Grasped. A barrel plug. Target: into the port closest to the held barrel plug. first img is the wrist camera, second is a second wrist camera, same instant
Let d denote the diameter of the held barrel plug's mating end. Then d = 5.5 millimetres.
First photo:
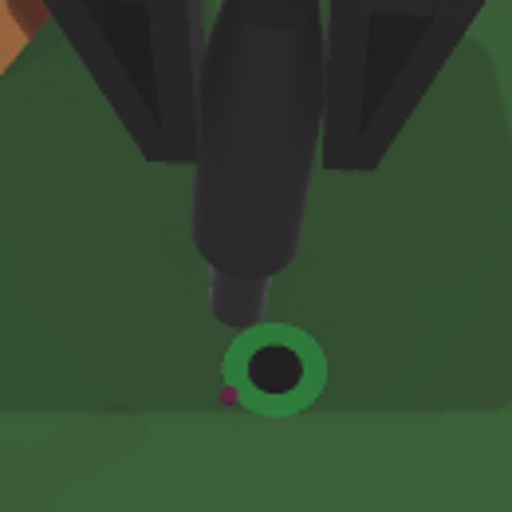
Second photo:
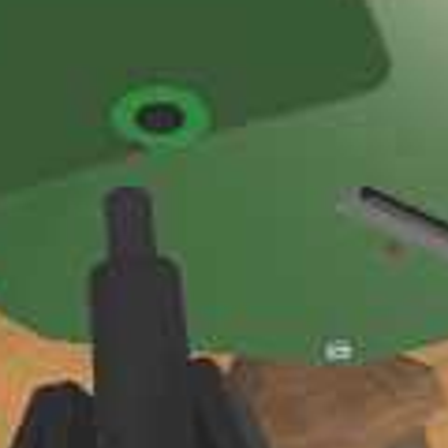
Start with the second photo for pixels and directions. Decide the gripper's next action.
Swing the barrel plug's rear end 5° left and 2° away from the camera, pivoting on its tip. Shift the barrel plug 3.4 mm right and 1.6 mm towards the camera. Then guide it straight in.
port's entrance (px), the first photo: (275, 369)
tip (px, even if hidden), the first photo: (236, 308)
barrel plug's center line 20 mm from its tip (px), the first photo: (254, 156)
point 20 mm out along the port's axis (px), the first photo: (275, 236)
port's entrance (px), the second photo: (160, 118)
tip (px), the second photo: (127, 195)
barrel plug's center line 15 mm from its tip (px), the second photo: (137, 312)
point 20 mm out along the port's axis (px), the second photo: (157, 267)
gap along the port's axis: 9.9 mm
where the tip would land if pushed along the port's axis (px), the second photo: (129, 126)
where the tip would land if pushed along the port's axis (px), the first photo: (238, 368)
